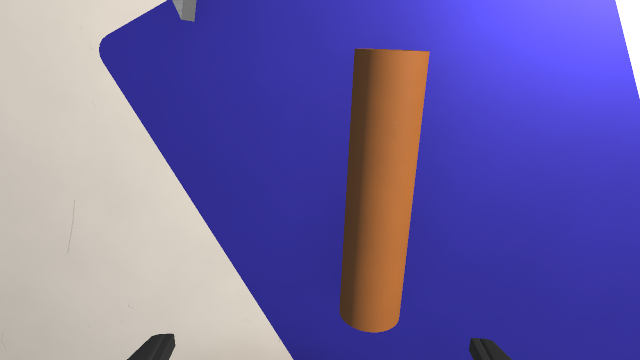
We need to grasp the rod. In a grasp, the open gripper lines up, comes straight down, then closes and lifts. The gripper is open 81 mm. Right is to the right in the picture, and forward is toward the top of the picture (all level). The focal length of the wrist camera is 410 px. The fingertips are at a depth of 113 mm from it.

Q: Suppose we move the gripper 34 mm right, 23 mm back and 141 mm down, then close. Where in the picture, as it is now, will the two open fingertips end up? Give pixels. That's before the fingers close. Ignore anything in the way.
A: (311, 213) and (441, 215)

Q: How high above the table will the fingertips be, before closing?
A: 10 mm

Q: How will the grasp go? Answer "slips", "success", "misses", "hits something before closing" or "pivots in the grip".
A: success
